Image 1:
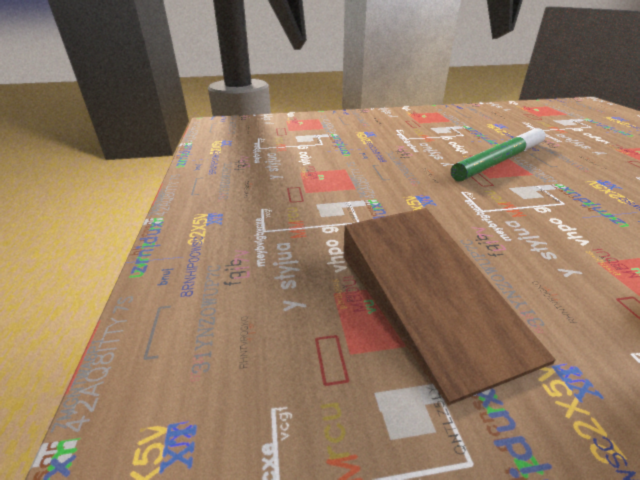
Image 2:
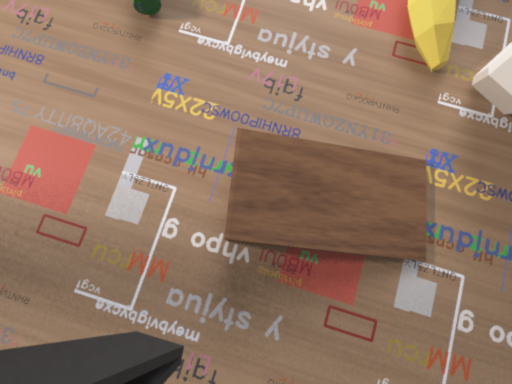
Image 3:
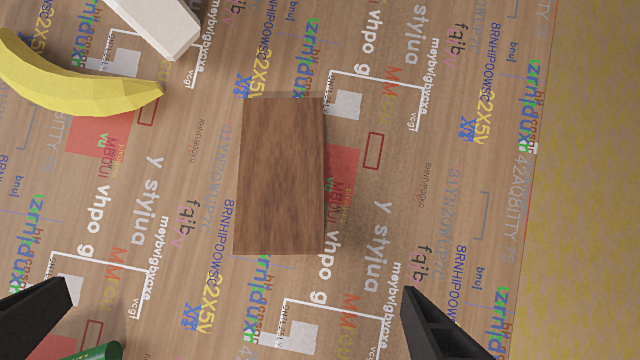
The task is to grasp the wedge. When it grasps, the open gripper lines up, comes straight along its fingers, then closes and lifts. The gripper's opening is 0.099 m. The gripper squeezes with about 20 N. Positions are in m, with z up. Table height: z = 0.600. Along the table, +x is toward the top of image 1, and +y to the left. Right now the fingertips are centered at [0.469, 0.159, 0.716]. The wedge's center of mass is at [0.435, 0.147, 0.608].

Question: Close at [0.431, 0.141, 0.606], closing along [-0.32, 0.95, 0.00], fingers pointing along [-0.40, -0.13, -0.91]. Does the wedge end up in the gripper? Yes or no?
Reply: Yes
